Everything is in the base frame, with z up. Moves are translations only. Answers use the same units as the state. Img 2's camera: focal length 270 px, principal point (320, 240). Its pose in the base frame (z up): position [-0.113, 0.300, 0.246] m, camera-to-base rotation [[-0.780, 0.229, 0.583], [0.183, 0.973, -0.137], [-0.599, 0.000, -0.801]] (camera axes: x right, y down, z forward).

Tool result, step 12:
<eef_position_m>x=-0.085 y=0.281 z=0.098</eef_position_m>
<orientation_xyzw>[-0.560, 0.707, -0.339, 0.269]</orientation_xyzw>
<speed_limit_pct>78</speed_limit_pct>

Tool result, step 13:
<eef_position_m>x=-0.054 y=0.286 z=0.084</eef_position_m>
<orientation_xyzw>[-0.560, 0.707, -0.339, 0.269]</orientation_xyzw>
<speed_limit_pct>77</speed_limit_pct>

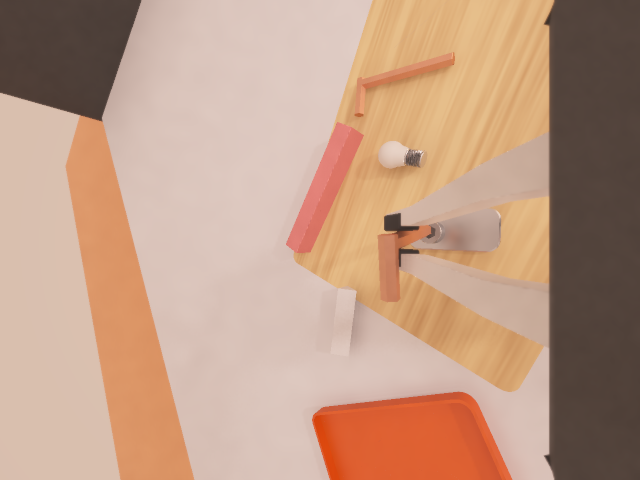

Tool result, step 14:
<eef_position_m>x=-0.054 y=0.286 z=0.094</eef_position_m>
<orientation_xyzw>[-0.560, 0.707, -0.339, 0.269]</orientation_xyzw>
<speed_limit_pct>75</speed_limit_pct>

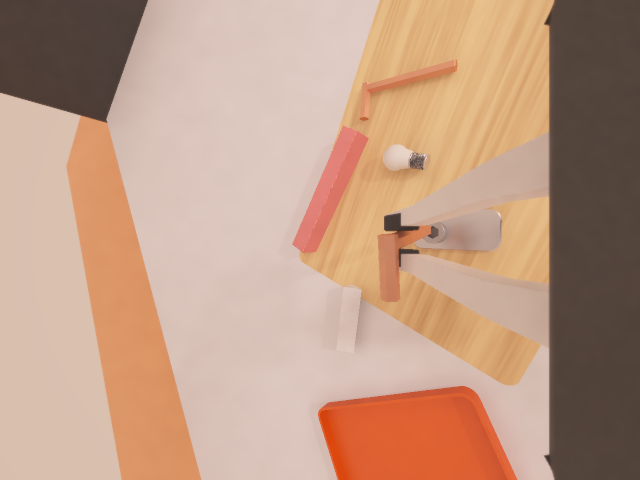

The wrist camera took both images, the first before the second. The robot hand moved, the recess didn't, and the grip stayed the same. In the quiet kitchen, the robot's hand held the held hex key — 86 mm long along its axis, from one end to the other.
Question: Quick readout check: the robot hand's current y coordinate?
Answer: 0.286 m
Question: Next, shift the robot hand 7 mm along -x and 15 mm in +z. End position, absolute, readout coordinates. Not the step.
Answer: x=-0.061 y=0.286 z=0.109
